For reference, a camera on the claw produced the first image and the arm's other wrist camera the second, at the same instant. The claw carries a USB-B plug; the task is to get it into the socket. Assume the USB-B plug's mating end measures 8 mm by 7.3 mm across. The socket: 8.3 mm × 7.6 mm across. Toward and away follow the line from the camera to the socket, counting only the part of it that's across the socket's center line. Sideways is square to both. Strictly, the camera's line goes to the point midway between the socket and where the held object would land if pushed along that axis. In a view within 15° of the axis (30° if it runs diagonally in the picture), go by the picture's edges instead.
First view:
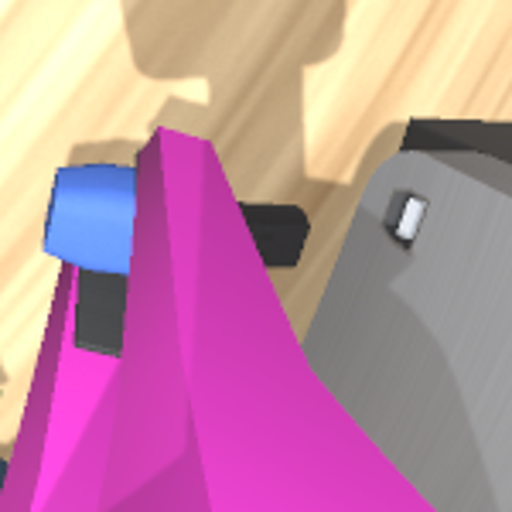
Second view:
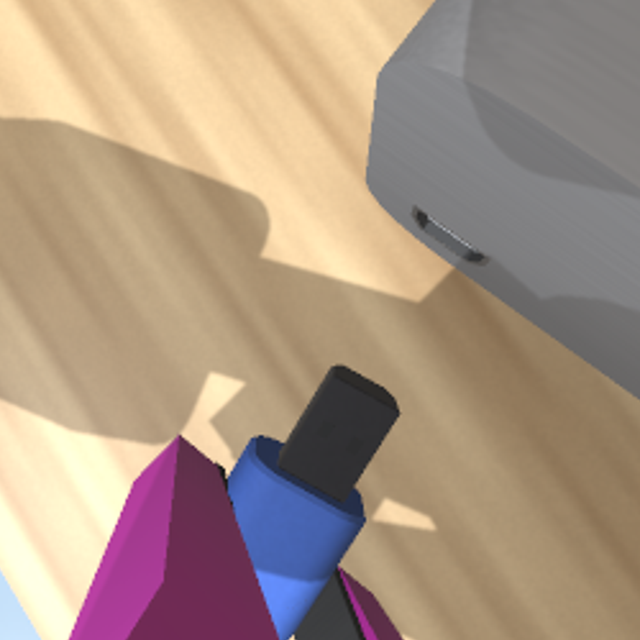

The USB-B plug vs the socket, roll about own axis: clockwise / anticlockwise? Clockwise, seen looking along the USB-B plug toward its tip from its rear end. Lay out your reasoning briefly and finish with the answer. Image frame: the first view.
Across its tip, its midline runs from (291, 253) to (306, 212)
Matched to the socket, that would run from (292, 256) to (304, 209)
So it's rolled about 11° clockwise
Final answer: Clockwise
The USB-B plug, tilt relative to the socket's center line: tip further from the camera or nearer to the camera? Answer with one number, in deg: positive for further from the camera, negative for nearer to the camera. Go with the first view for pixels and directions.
-15
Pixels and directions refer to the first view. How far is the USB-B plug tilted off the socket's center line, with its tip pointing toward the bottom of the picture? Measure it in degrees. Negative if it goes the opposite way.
-1
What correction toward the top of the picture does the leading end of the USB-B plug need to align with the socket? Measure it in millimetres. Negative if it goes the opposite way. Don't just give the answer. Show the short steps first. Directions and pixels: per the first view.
Tip at (298, 233), socket at (403, 217)
Gap along the axis ≈ 17.9 mm
Pushed straight in, it lands at (399, 234)
Its miss has a component of 16.5 px toward the bottom of the picture
Scale that way ≈ 6.11 px/mm
Offset = 16.5 / 6.11 = 2.7 mm
Final answer: 2.7
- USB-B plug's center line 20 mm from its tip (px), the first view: (156, 223)
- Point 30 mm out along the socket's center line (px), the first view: (227, 211)
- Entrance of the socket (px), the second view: (448, 238)
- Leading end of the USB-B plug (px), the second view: (365, 383)
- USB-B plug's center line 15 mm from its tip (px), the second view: (295, 496)
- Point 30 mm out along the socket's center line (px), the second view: (275, 455)
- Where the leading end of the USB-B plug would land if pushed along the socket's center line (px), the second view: (469, 253)
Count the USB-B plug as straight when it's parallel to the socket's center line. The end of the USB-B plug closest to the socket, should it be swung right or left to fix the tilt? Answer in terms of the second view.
It should be swung right.
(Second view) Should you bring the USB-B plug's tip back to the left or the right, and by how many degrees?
The right, 7°
